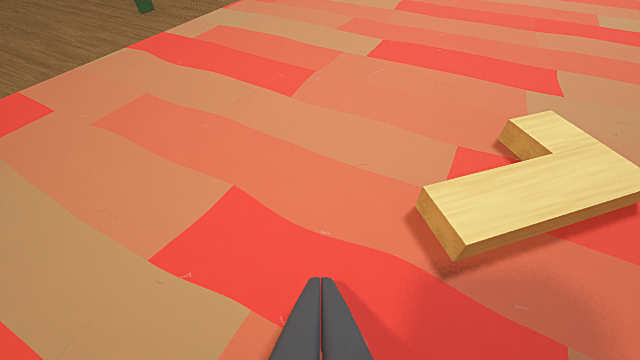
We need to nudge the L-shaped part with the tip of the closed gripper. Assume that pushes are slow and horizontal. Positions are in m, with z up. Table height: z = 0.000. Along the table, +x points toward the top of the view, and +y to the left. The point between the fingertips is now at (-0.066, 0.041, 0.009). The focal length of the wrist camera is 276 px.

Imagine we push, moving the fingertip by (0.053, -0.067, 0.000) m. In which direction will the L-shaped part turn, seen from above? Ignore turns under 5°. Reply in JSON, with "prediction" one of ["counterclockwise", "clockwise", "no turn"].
{"prediction": "clockwise"}

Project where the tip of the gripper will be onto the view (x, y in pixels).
(459, 173)

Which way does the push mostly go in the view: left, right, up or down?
right

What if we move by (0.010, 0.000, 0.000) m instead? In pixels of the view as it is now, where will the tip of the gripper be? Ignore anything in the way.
(320, 255)

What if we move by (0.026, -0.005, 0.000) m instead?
(333, 220)
